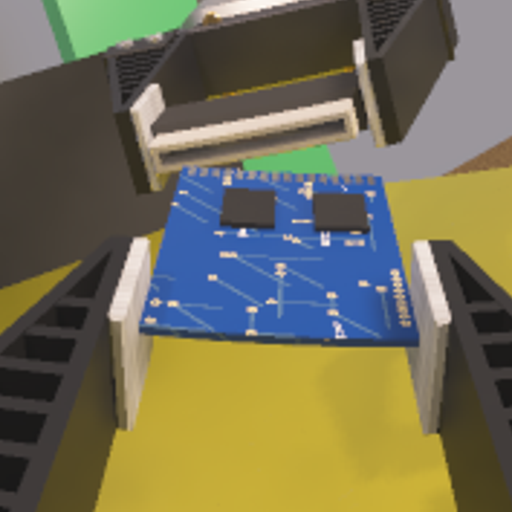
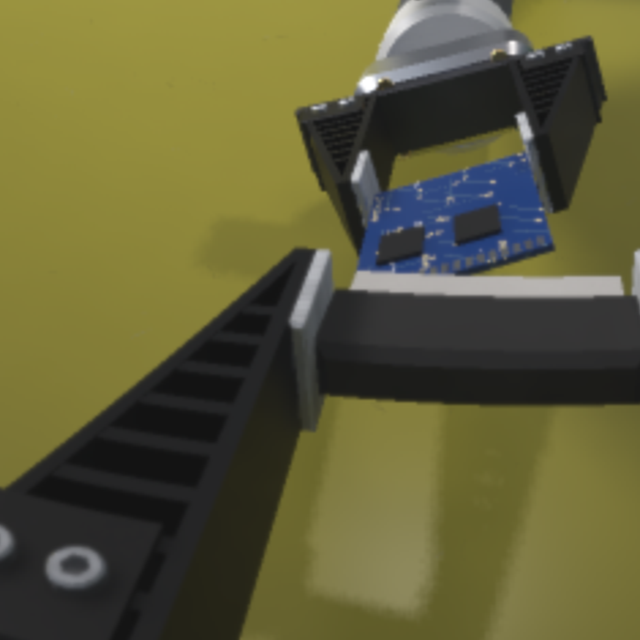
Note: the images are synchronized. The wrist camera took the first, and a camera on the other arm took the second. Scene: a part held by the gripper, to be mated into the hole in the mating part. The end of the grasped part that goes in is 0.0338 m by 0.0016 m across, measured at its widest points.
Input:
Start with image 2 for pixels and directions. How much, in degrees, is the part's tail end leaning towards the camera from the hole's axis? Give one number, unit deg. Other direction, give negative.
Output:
-5

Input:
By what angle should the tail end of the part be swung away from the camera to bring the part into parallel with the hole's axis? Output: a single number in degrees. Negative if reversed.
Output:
-5

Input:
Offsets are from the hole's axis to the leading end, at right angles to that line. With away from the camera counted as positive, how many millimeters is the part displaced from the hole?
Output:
4.2 mm

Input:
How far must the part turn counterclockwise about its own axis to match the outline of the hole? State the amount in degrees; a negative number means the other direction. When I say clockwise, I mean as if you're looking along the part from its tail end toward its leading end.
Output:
17

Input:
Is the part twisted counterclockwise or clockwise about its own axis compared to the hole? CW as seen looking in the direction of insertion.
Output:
clockwise

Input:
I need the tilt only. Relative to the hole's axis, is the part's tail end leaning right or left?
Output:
left

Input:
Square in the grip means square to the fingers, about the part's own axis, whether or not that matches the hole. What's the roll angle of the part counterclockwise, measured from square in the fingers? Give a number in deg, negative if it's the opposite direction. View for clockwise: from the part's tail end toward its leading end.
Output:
-3
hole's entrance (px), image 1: (250, 144)
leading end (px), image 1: (281, 176)
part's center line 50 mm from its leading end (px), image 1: (279, 334)
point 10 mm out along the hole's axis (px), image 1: (242, 162)
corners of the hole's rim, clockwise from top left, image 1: (157, 152), (343, 118), (347, 132), (161, 166)
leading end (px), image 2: (452, 276)
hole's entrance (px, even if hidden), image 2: (488, 292)
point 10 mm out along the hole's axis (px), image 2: (490, 260)
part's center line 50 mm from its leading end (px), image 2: (451, 178)
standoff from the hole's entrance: 10.8 mm
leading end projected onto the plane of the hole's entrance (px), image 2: (446, 310)
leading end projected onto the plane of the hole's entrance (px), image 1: (288, 155)
